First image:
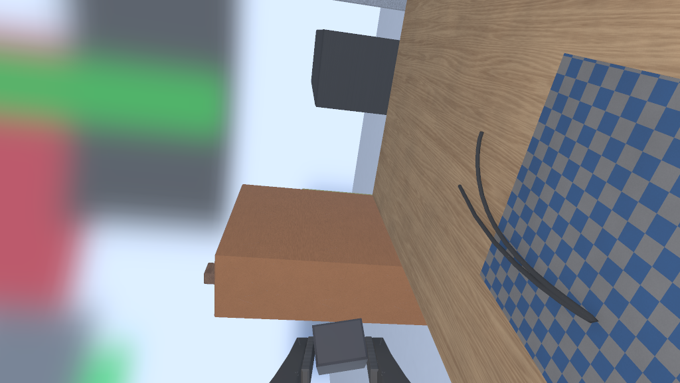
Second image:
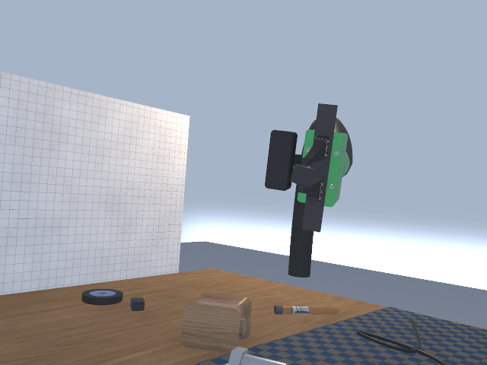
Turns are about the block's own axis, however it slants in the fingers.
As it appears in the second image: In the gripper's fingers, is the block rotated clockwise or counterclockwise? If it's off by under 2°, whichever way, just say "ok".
Clockwise
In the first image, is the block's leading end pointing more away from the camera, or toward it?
Away
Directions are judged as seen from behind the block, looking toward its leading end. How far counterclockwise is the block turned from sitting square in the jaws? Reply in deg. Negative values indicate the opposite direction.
8
